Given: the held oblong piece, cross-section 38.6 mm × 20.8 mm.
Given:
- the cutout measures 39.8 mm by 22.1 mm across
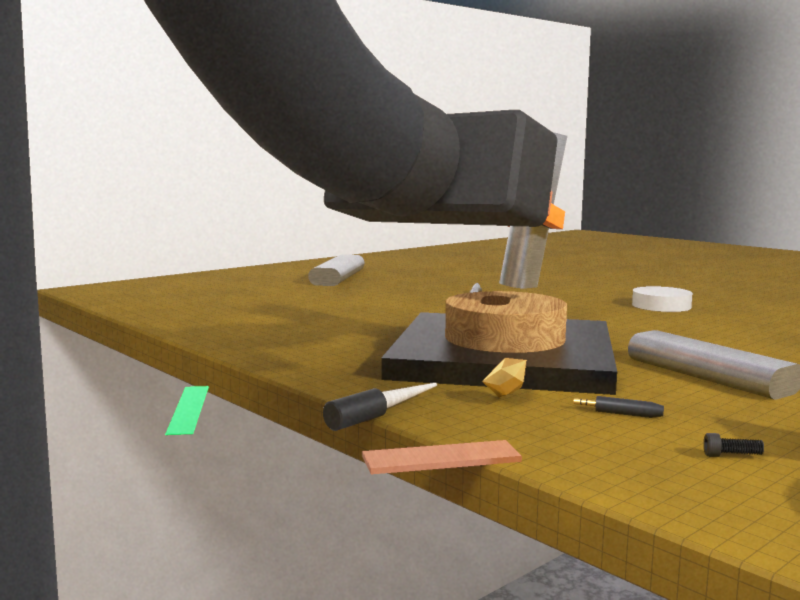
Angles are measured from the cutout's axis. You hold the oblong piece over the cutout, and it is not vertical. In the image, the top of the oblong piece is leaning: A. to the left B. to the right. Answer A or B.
B
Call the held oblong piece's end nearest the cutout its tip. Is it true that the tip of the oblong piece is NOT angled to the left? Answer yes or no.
no
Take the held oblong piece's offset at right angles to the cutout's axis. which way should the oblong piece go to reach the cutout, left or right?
left
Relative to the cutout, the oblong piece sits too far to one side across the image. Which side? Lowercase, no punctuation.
right
